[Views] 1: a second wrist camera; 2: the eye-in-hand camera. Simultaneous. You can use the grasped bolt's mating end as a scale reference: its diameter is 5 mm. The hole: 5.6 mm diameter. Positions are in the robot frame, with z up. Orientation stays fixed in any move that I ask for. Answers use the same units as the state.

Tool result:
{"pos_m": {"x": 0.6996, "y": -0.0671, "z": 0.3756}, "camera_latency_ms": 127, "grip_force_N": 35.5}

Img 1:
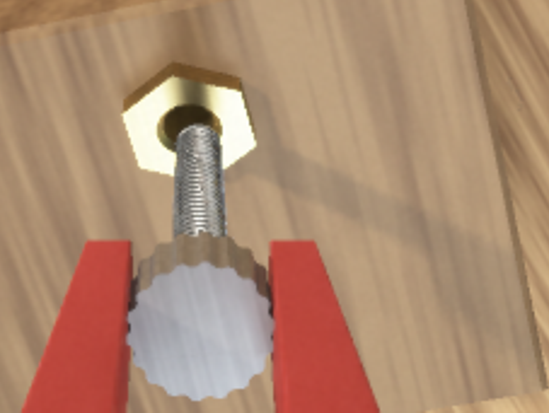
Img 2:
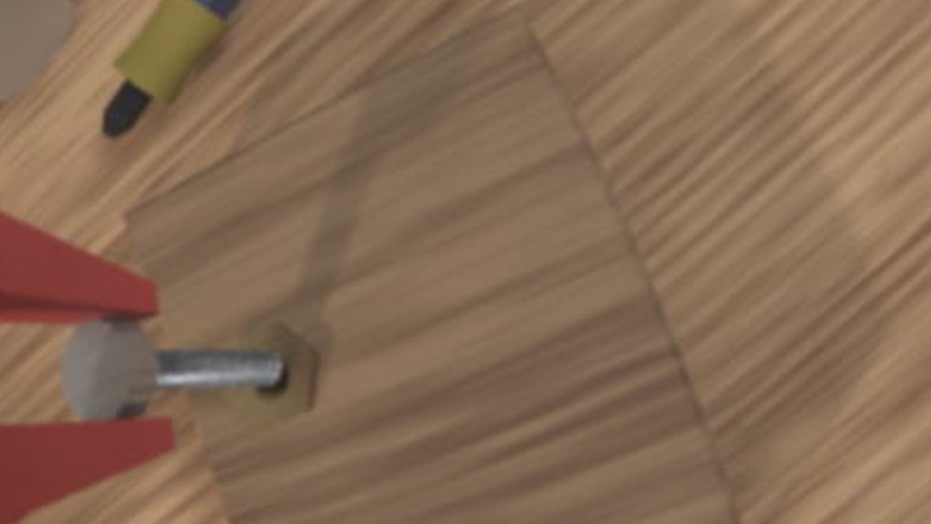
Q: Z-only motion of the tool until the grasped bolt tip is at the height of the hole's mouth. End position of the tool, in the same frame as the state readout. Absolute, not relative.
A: {"x": 0.6996, "y": -0.0671, "z": 0.3742}
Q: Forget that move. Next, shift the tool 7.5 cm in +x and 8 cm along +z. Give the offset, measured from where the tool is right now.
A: {"x": 0.0750, "y": 0.0000, "z": 0.0800}
